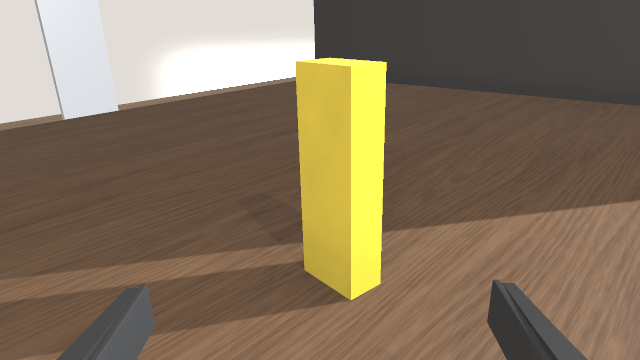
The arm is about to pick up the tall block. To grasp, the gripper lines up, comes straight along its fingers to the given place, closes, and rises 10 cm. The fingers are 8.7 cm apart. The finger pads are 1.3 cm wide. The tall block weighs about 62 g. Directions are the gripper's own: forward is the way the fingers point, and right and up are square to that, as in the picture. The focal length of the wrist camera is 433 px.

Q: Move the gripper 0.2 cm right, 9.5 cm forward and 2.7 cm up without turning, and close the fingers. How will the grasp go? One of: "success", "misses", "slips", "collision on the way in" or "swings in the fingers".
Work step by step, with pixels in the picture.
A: Open fingertips: (228, 120) and (425, 115)
Their height above the table: 7.9 cm
Way in: clear.
The fingers overlap it by 2.4 cm from their tips.
Width at the pads: 3.5 cm
Once gripped, the pads press on it head-on.
Weight: about 62 g
Center of mass: (340, 179)
The pads can hold that.
Answer: success

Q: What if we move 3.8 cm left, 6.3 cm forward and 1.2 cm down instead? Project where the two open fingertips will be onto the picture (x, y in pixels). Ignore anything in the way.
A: (123, 234) and (336, 231)

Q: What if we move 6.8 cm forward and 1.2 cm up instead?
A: (211, 172) and (432, 168)

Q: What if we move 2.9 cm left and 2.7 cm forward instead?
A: (93, 253) and (366, 249)

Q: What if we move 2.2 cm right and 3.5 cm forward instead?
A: (255, 238) and (517, 234)
